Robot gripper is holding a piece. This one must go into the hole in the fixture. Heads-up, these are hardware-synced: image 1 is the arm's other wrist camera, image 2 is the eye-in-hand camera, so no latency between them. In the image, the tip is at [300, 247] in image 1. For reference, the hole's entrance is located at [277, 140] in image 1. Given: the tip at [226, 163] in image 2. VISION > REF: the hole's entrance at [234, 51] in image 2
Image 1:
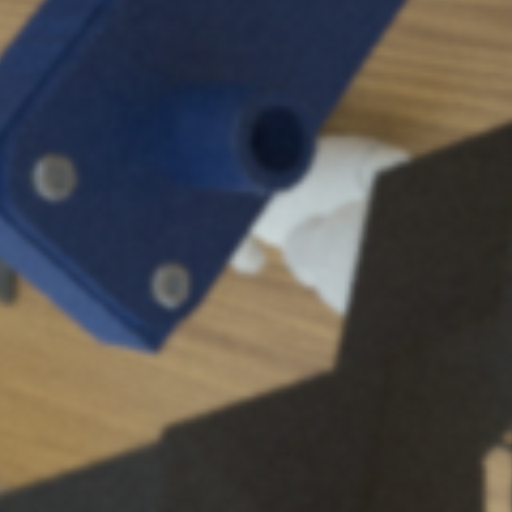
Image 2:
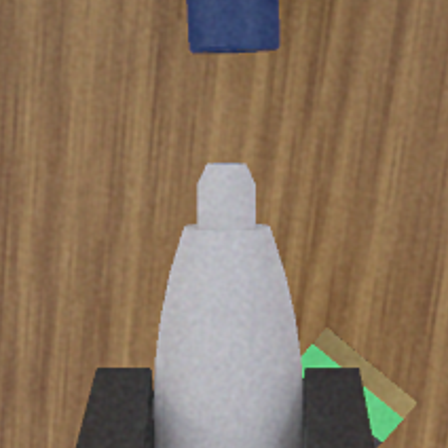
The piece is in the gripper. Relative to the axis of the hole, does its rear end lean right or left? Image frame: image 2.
left
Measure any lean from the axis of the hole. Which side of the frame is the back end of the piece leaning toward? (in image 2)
Left
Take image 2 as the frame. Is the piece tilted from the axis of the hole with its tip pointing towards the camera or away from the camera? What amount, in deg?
0 degrees
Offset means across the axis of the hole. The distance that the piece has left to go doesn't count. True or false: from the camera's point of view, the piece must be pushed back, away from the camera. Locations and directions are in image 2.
True
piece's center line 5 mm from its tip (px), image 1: [334, 253]
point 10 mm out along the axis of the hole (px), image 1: [338, 144]
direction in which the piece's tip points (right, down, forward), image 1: [-0.77, -0.14, 0.63]
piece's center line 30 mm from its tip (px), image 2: [228, 404]
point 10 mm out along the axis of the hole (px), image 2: [238, 132]
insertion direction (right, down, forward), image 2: [-0.04, -0.96, -0.28]
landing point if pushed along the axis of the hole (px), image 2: [220, 46]
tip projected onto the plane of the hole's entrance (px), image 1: [219, 237]
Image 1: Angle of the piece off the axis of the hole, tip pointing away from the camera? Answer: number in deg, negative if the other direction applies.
-2
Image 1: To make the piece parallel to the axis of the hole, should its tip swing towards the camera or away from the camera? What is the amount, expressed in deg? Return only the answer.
away, 2 degrees
